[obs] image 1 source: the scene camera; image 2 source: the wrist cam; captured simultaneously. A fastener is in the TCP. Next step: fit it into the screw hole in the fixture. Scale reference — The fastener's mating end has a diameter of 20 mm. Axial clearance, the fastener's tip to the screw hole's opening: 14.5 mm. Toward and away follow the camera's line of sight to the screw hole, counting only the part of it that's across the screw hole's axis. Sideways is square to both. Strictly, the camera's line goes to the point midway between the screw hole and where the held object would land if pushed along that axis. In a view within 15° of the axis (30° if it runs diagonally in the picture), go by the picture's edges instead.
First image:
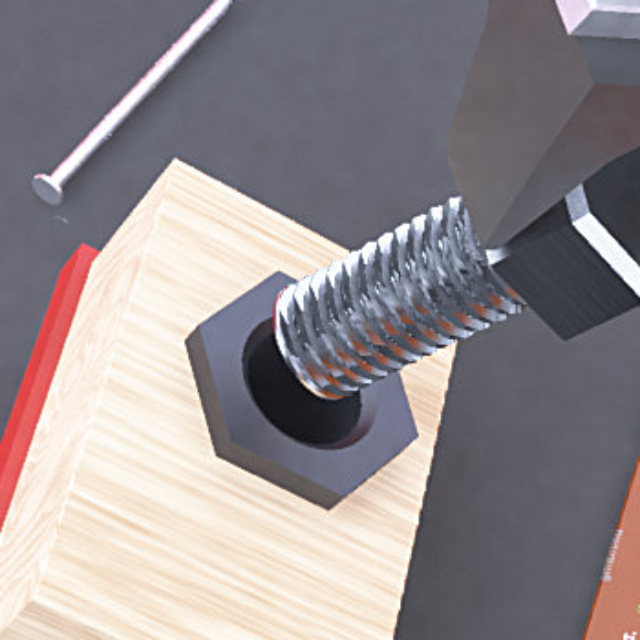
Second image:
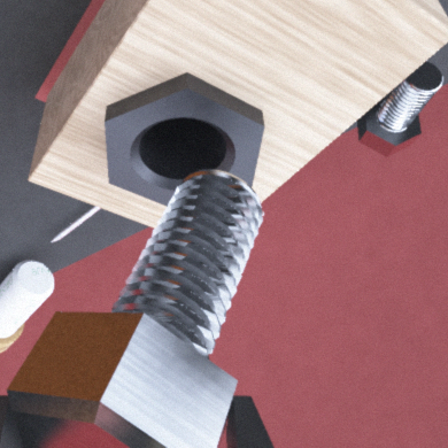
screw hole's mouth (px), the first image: [310, 381]
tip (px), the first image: [311, 344]
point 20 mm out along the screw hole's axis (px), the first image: [370, 321]
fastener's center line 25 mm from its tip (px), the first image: [436, 280]
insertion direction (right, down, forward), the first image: [-0.52, 0.43, 0.74]
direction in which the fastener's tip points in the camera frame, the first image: [-0.80, 0.35, 0.49]
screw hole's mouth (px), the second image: [182, 156]
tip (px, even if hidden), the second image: [220, 201]
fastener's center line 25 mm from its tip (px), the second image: [180, 288]
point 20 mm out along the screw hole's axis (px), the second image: [183, 223]
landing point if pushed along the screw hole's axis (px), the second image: [217, 154]
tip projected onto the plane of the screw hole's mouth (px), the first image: [269, 387]

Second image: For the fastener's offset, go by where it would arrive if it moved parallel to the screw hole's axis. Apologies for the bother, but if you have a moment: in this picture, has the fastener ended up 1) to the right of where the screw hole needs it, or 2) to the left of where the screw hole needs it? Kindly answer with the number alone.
1

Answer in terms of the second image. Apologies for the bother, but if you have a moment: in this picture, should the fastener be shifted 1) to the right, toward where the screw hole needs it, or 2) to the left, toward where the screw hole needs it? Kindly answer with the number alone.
2

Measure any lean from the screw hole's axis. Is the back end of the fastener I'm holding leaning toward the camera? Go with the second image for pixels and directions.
Yes.

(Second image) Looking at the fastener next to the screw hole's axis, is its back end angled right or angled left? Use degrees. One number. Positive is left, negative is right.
+21

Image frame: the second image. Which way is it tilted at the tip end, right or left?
right
